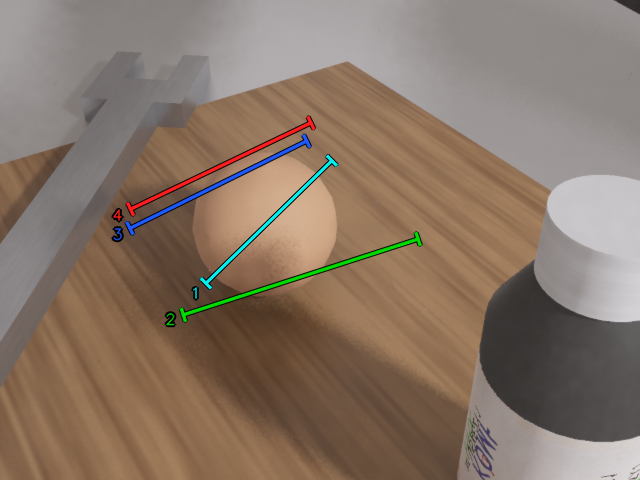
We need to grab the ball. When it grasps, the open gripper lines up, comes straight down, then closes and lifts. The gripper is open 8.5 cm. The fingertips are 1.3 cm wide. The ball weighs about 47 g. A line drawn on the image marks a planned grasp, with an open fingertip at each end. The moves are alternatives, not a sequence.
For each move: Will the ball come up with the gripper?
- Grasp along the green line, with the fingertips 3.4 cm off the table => No
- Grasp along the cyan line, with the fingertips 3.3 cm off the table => Yes
